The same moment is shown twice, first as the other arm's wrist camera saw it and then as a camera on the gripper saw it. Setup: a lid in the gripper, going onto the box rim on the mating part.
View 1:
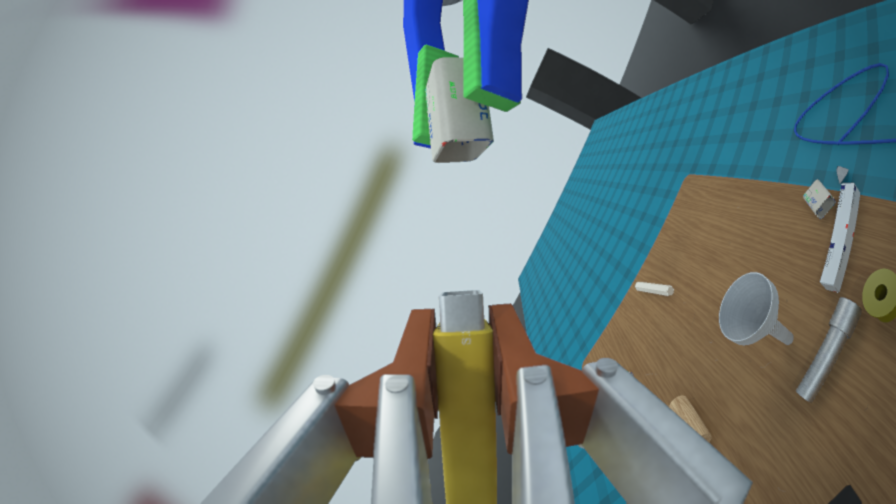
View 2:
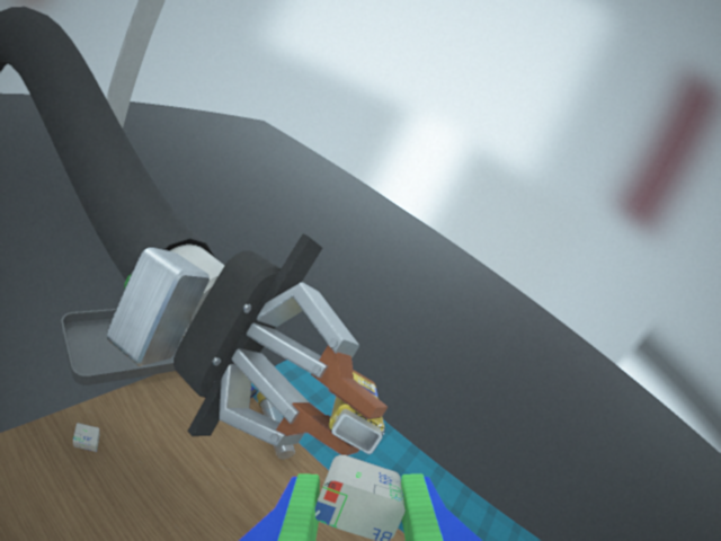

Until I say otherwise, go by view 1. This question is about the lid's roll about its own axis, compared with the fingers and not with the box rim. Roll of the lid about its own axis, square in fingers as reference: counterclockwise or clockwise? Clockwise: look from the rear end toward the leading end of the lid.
clockwise

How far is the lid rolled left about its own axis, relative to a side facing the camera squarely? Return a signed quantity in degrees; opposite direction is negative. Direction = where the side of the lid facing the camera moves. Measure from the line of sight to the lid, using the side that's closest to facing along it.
-14

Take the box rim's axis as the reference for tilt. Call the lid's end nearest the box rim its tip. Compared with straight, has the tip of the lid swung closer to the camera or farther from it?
farther

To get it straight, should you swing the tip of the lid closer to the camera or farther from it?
closer

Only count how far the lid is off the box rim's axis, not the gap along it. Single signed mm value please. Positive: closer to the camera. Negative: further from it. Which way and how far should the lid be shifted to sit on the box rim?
4.0

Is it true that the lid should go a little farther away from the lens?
No

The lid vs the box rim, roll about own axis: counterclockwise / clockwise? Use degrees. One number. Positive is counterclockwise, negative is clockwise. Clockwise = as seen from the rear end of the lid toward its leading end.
12

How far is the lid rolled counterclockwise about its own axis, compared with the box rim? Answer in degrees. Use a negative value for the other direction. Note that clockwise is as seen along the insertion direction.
12
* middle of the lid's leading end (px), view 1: (461, 152)
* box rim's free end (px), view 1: (460, 292)
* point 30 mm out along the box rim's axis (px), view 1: (454, 185)
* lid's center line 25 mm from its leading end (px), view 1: (452, 79)
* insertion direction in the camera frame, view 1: [0.06, 1.00, -0.07]
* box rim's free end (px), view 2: (357, 434)
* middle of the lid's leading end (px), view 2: (362, 481)
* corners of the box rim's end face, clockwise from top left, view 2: (343, 412), (383, 435), (370, 454), (330, 432)
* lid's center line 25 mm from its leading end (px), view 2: (359, 511)
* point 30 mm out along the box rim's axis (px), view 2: (357, 459)
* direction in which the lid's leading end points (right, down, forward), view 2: [0.05, 0.16, 0.99]
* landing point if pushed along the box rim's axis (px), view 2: (361, 443)
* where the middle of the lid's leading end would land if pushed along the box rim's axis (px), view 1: (470, 291)

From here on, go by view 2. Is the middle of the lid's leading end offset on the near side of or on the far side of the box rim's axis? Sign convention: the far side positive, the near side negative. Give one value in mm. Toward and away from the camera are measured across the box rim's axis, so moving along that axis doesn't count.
4.4

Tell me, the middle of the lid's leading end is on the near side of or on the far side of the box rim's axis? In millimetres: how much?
far side, 4.4 mm
